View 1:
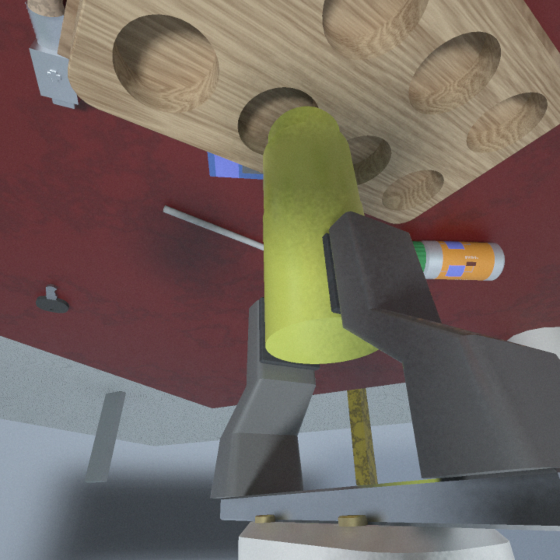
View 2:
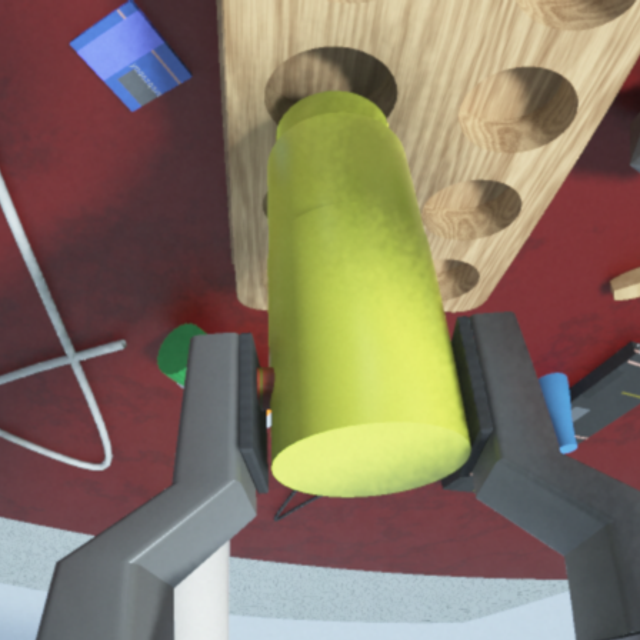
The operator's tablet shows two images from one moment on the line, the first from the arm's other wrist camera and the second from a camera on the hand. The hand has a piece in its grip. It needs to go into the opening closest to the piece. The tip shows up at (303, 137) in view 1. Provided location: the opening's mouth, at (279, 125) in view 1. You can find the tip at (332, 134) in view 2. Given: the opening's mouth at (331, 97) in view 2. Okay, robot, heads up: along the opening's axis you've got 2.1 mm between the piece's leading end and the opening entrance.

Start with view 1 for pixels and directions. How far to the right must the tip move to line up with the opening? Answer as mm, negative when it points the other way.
-8.2

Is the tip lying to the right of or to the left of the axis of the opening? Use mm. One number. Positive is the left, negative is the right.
-8.2

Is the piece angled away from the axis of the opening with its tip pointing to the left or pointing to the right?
right

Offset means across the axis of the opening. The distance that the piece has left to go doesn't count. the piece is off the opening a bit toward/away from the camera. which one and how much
away, 7.3 mm

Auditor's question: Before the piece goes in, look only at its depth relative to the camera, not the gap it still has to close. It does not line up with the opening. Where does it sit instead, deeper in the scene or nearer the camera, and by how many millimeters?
Deeper in the scene, 7.3 mm

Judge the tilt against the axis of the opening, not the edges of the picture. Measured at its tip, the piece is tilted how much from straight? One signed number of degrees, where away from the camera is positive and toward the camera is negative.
+7°

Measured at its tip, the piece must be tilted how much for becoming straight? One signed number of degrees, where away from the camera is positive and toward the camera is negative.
-7°

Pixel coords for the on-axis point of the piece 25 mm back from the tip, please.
(308, 182)

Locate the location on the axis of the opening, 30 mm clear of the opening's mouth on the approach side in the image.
(292, 186)

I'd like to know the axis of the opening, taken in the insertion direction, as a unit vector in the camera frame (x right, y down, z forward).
[-0.15, -0.89, 0.43]

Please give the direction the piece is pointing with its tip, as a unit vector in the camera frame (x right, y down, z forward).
[-0.04, -0.85, 0.52]

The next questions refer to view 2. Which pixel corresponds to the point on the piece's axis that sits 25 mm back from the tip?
(341, 202)

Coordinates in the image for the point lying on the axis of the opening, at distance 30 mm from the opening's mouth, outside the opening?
(339, 193)

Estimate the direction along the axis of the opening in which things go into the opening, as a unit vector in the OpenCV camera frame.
[-0.02, -0.92, 0.39]

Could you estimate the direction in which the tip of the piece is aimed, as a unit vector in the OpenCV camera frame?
[-0.04, -0.85, 0.52]

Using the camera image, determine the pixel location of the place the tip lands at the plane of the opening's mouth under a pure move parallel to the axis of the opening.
(331, 128)

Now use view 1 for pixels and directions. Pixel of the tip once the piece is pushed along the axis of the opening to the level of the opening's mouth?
(302, 133)

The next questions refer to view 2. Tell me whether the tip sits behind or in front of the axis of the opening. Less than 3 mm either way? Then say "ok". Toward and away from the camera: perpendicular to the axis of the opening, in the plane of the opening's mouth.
behind
